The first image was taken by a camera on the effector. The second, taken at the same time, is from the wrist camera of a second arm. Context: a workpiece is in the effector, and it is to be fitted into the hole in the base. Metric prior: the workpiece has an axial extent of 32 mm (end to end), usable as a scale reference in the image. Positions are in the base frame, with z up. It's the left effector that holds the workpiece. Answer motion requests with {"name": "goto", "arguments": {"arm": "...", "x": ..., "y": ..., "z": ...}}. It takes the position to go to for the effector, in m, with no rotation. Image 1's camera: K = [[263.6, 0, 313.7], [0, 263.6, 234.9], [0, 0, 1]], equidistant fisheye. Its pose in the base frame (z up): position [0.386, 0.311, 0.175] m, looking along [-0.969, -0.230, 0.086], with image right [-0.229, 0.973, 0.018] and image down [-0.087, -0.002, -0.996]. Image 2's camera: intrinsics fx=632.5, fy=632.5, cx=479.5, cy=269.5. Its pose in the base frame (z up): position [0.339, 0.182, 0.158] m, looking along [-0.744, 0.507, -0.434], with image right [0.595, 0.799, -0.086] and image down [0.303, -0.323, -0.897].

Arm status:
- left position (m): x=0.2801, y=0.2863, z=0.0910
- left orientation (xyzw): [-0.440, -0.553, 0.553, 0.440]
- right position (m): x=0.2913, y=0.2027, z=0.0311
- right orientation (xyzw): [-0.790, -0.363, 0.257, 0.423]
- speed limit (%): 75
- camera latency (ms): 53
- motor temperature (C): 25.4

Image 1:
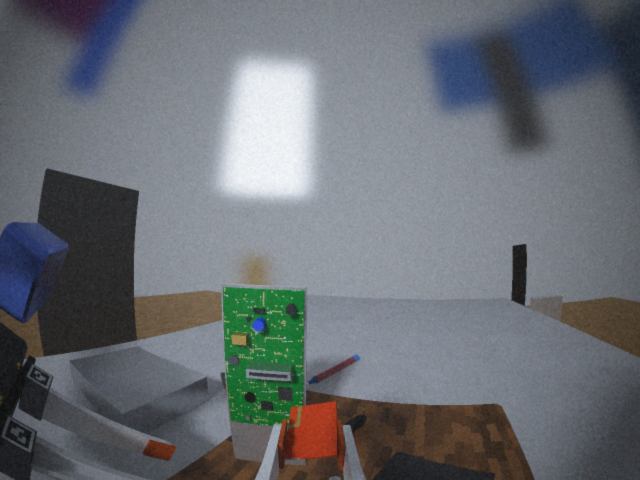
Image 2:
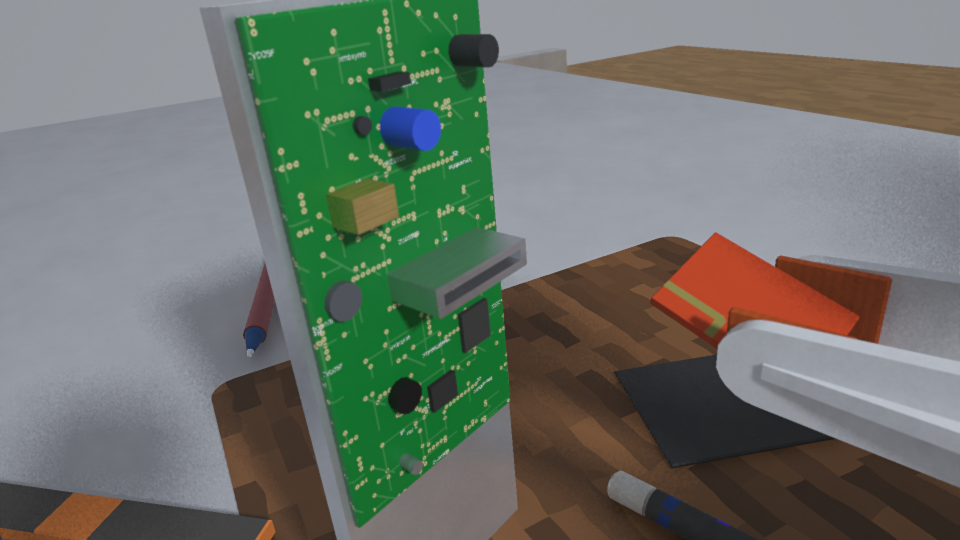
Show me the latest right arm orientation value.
[-0.790, -0.363, 0.257, 0.423]
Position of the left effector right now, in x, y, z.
x=0.2801, y=0.2863, z=0.0910
